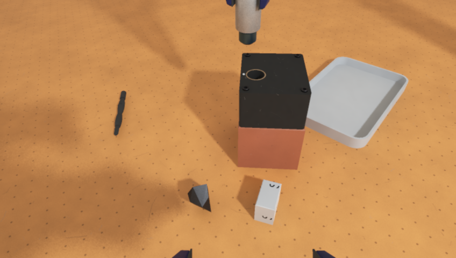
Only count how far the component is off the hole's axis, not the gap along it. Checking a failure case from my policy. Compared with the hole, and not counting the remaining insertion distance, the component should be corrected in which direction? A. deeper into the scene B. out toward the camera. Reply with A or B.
B
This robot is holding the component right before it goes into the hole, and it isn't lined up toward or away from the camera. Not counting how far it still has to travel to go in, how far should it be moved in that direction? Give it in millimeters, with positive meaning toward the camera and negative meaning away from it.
+18 mm
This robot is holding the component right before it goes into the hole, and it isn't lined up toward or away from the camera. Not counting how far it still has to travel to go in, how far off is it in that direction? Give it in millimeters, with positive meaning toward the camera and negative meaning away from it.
-18 mm
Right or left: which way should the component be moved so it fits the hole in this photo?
right
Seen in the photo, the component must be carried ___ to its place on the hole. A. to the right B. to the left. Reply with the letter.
A
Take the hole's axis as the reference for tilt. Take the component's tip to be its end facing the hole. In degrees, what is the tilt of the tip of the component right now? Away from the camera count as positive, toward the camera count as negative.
+5°
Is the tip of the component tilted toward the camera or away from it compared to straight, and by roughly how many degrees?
Away from the camera, 5°
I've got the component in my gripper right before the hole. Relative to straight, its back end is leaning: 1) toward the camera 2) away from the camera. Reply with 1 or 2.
1
